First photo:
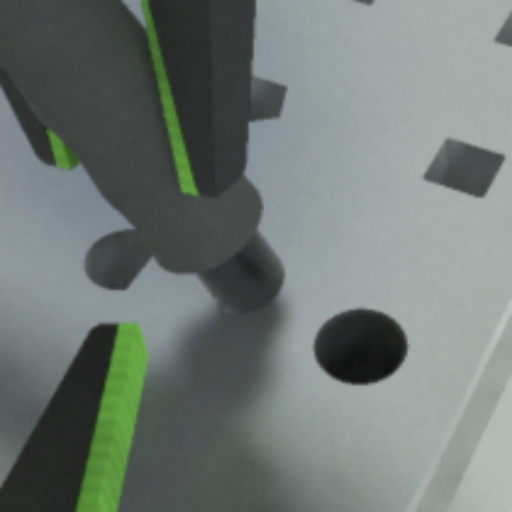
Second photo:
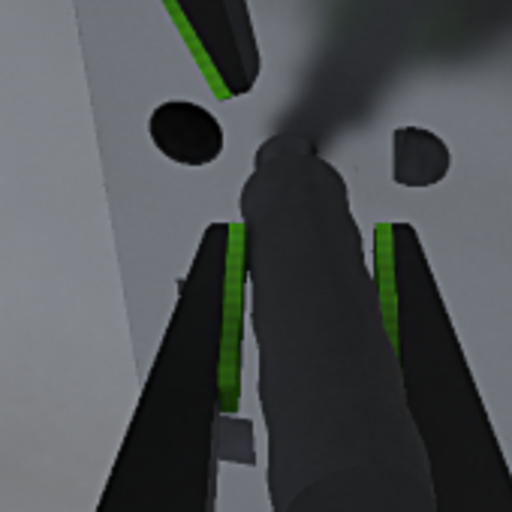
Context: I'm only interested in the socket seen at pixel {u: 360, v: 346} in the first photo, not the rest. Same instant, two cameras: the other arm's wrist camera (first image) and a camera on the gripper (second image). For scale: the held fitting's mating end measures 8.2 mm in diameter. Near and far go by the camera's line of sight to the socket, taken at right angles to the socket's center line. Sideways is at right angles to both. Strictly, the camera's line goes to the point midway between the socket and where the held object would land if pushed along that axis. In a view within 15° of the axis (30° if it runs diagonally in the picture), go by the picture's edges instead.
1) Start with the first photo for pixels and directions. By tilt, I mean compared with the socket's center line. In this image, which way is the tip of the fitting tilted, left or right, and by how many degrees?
Right, 21 degrees
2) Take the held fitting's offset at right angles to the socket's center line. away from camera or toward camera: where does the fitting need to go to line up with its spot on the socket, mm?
toward camera, 8.2 mm
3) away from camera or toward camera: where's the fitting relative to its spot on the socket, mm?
away from camera, 8.2 mm
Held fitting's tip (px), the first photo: (252, 285)
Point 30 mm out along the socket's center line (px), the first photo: (354, 145)
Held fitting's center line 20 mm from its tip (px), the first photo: (162, 165)
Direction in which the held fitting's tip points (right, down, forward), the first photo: [0.34, 0.64, 0.69]
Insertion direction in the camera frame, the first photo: [-0.03, 0.69, 0.73]
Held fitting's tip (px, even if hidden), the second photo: (286, 161)
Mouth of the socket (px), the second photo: (186, 133)
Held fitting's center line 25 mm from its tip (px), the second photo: (307, 269)
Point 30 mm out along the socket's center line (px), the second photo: (94, 290)
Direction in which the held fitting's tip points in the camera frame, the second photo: [-0.11, -0.41, 0.91]
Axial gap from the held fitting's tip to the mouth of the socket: 0.19 cm
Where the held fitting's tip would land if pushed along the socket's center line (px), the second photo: (289, 152)
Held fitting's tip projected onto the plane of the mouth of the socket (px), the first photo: (253, 296)
